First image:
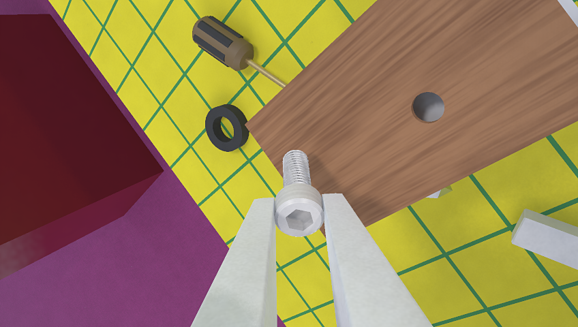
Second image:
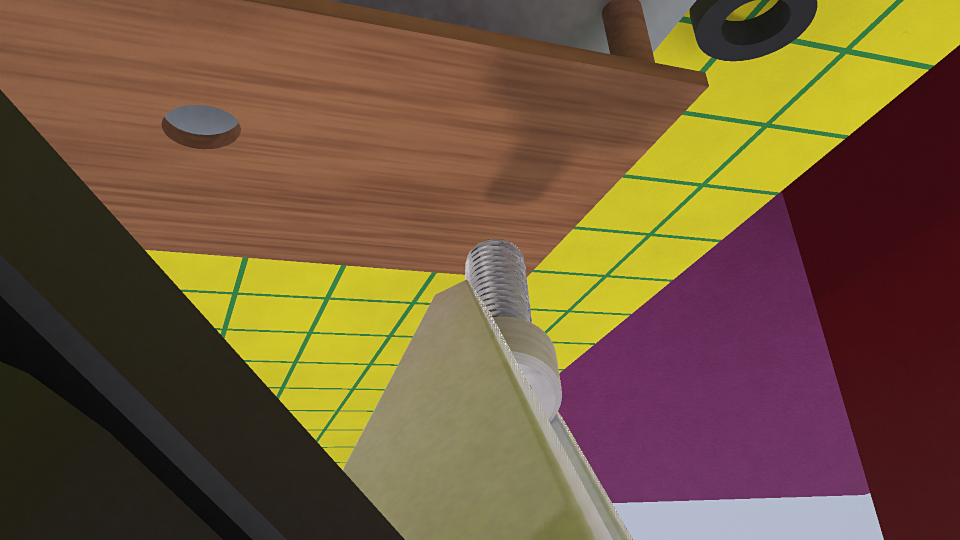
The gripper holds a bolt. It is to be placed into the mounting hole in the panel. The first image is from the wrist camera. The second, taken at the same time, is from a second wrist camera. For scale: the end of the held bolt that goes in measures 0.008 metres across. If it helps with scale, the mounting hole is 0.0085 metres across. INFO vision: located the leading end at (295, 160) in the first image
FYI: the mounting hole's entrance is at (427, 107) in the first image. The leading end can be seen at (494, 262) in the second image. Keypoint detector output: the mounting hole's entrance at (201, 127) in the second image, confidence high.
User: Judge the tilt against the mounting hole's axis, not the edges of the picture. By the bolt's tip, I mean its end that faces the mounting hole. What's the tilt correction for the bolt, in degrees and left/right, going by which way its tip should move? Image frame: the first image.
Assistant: 30° right
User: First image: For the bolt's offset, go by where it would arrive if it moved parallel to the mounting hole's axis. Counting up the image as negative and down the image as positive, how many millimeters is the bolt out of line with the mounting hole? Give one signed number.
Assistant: +19 mm
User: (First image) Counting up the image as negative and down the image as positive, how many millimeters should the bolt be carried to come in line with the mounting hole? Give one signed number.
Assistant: -19 mm
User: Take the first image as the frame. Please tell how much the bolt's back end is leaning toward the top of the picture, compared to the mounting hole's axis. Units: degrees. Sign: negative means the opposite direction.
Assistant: -10
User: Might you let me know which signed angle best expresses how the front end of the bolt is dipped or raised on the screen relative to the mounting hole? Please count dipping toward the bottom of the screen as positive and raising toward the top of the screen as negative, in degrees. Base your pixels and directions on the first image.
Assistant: -10°
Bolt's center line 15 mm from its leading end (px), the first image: (297, 188)
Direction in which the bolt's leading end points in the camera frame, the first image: [-0.02, -0.53, 0.85]
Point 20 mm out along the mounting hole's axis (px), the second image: (195, 289)
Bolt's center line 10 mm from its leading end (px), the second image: (497, 305)
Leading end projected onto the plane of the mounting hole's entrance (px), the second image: (487, 205)
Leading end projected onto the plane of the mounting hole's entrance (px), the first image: (308, 151)
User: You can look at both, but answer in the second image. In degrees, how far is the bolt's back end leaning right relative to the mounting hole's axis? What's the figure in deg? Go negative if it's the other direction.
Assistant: -7
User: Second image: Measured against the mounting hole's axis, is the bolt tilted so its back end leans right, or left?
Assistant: Left
